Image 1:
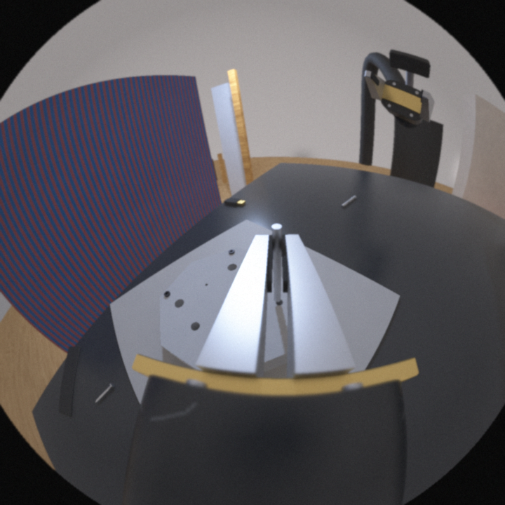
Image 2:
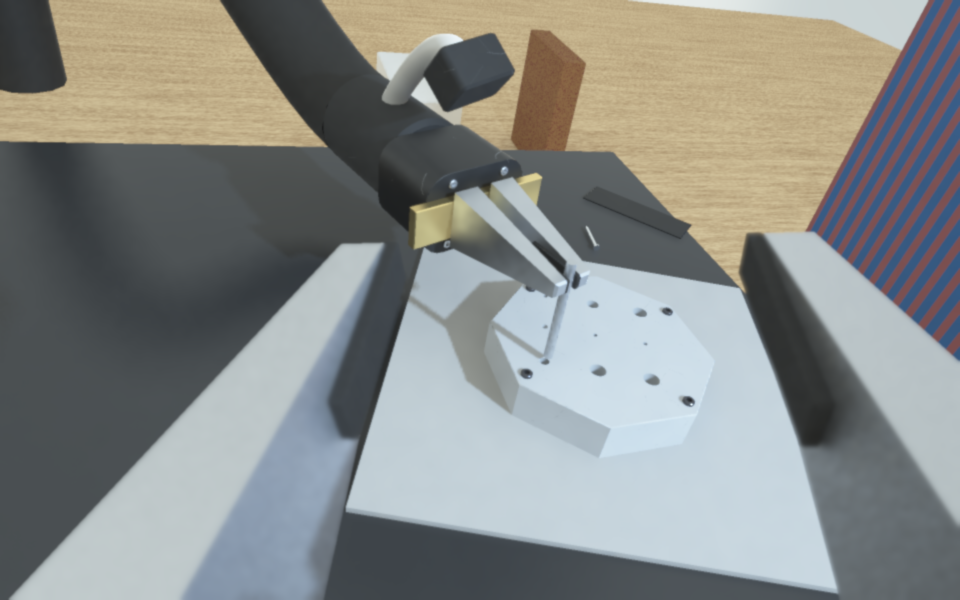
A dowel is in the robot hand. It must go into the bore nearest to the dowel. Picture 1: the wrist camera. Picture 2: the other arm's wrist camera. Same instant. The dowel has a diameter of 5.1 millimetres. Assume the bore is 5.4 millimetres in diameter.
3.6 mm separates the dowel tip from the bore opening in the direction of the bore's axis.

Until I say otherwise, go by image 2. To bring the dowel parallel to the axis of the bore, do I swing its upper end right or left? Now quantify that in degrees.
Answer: Right, 1 deg

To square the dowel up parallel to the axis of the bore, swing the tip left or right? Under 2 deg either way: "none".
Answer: none

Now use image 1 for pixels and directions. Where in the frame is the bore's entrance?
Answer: [279, 302]

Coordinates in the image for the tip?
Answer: [277, 299]

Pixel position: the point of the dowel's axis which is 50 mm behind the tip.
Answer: [277, 244]

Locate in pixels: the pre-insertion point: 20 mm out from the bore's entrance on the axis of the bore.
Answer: [278, 285]

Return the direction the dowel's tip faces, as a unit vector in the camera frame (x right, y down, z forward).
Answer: [0.10, 0.77, 0.63]

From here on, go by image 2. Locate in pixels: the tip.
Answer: [548, 355]

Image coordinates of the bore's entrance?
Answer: [544, 361]

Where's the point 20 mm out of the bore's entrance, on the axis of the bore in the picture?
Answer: [552, 332]

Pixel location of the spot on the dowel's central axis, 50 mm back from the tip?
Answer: [567, 281]

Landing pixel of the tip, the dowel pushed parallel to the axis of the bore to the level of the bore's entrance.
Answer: [546, 360]

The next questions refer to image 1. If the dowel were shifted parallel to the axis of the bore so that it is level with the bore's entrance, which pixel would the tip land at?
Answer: [277, 301]

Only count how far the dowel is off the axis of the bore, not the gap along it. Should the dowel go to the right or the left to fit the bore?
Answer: It should go to the right.
